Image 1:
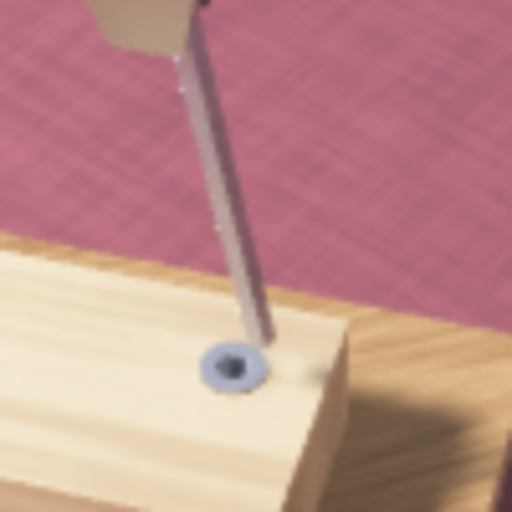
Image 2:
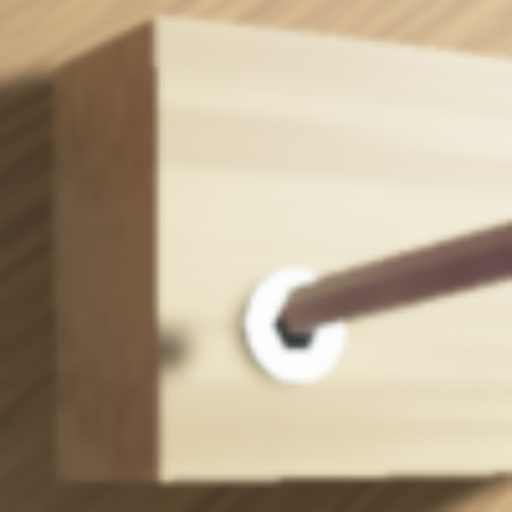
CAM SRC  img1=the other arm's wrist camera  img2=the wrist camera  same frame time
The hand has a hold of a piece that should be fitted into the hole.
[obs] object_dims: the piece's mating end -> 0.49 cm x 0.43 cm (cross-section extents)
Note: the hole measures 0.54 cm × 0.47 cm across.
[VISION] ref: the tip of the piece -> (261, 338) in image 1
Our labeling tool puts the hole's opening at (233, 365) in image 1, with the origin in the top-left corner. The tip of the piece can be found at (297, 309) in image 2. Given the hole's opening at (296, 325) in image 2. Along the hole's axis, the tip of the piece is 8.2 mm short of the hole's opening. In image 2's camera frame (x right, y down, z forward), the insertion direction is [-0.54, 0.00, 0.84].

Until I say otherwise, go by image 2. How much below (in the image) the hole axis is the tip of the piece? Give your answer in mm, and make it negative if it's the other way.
-1.4
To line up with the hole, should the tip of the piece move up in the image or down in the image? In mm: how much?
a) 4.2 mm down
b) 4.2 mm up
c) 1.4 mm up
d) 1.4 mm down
d
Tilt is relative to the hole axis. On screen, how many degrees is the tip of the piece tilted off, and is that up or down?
5°, down
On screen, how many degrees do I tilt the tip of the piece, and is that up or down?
5°, up
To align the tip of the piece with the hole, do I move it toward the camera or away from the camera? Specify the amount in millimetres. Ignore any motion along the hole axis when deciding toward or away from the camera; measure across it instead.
4.7 mm away
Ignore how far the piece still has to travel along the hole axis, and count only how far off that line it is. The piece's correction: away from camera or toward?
Away from the camera.
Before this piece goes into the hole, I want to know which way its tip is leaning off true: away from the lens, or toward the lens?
Toward the lens
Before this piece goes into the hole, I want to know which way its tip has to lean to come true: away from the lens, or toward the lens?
Away from the lens
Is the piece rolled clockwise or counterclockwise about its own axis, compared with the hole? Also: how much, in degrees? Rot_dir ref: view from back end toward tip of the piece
Hard to tell from this view: probably between 15 degrees clockwise and 13 degrees counterclockwise. I'd look again from closer, or from another side.
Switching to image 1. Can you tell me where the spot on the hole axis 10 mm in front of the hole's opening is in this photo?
(231, 320)
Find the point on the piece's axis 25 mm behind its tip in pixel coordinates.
(234, 226)
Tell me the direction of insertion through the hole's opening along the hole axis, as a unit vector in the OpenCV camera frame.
[-0.03, 0.66, 0.75]
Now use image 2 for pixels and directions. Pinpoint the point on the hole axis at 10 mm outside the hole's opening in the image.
(352, 317)
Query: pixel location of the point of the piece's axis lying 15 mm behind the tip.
(405, 279)
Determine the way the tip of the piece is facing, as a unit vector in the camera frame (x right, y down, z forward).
[-0.63, 0.10, 0.77]
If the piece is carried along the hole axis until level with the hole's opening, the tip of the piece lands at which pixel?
(252, 316)
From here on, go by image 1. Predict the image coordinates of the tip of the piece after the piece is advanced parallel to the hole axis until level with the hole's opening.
(262, 375)
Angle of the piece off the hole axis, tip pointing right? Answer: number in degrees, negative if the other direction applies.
8
